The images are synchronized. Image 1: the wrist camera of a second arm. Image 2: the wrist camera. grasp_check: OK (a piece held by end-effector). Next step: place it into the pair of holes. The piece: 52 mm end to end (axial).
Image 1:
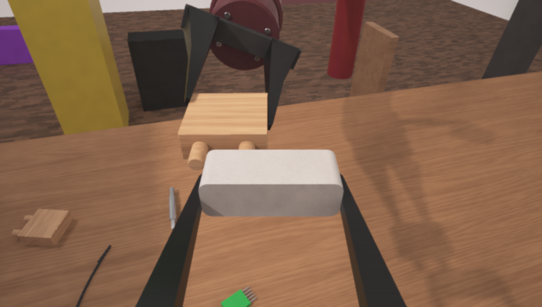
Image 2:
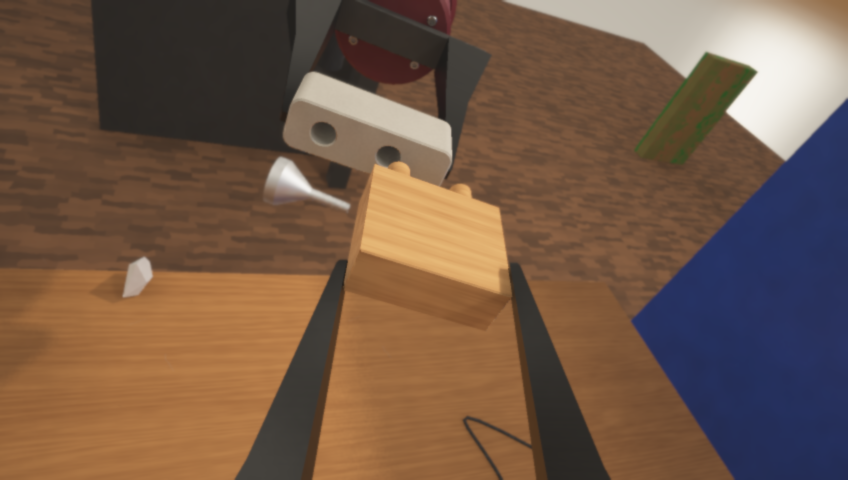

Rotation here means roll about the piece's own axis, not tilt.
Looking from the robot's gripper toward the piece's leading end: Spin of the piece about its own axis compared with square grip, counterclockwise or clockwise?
clockwise

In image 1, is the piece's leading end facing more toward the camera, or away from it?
toward

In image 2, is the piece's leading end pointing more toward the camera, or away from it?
away

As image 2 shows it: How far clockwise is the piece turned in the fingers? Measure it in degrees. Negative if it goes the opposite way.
+22
